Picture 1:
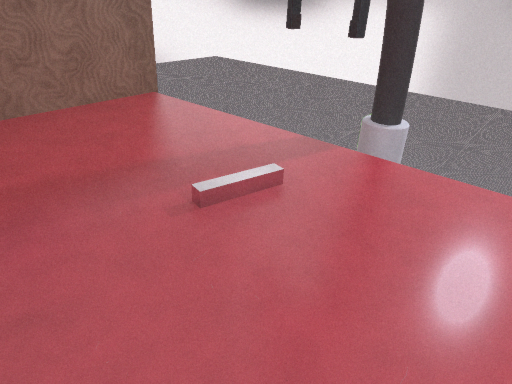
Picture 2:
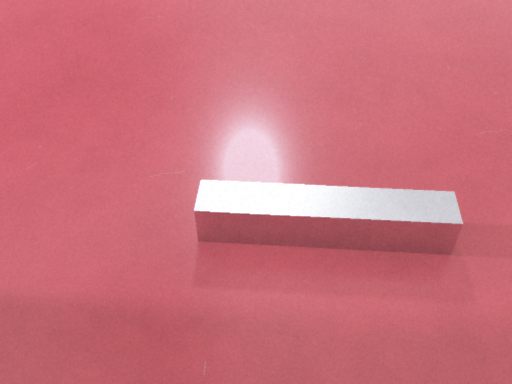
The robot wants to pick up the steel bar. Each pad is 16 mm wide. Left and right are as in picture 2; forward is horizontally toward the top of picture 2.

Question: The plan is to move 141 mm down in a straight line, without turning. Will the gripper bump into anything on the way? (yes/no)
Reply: no
